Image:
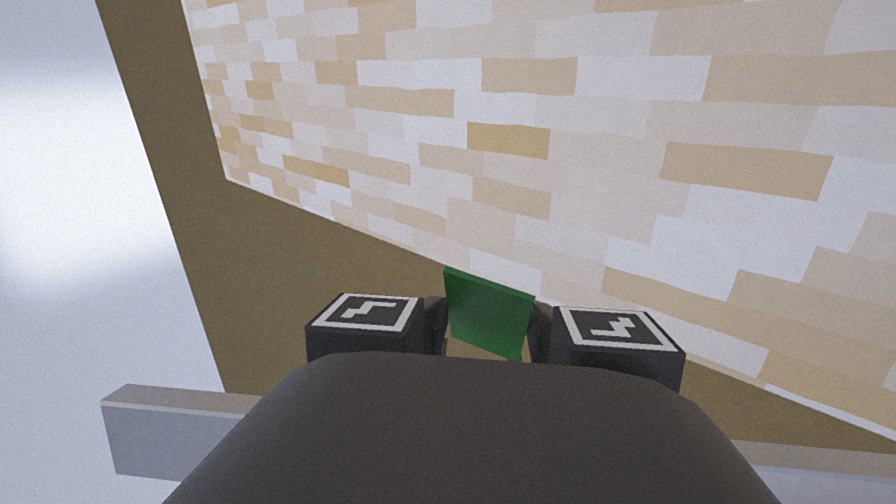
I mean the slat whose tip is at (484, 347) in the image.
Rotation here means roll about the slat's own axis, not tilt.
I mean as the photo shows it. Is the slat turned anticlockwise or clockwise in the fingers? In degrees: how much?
18 degrees clockwise
